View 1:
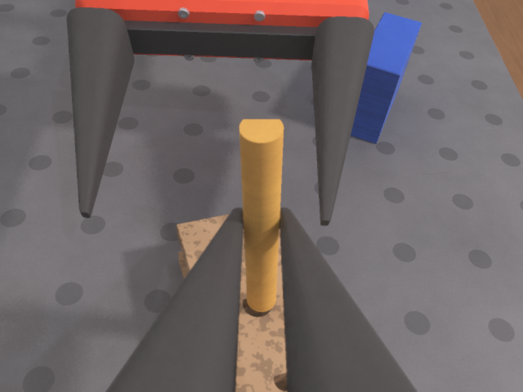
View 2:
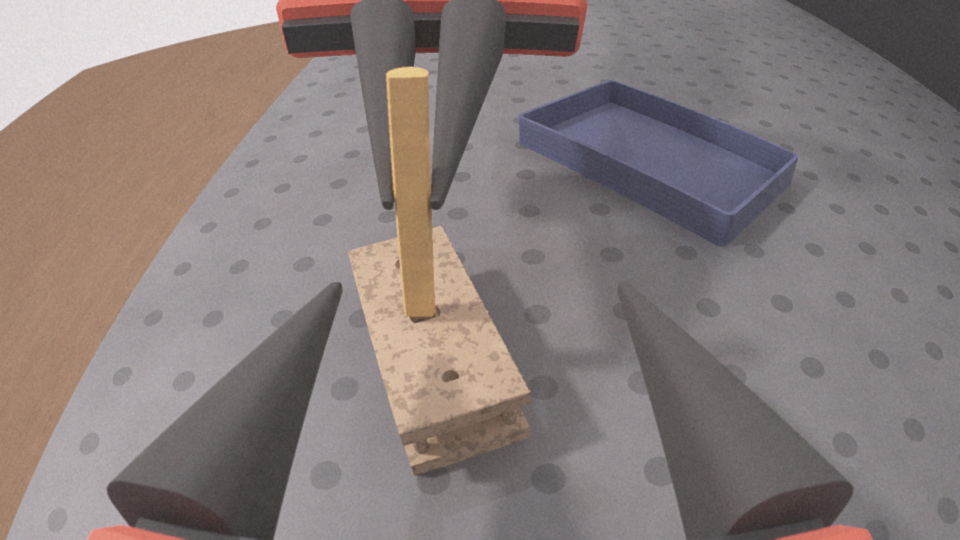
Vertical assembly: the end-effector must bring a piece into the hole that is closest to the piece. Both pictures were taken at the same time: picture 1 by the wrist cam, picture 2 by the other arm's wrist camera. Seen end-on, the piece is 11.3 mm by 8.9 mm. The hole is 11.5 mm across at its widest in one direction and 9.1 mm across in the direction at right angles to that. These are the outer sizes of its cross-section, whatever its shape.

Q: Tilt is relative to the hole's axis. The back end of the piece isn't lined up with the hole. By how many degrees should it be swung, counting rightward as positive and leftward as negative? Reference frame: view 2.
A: -5°
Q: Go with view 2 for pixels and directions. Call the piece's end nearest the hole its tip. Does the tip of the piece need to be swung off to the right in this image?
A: Yes.
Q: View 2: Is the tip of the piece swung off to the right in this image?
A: No.
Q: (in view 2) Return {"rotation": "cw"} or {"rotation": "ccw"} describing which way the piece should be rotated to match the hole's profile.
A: {"rotation": "ccw"}
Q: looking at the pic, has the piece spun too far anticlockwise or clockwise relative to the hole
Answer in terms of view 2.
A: clockwise
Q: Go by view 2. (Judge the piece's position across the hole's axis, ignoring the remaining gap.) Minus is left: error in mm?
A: -1.5 mm
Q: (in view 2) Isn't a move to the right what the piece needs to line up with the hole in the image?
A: Yes
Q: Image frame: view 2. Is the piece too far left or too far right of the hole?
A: left
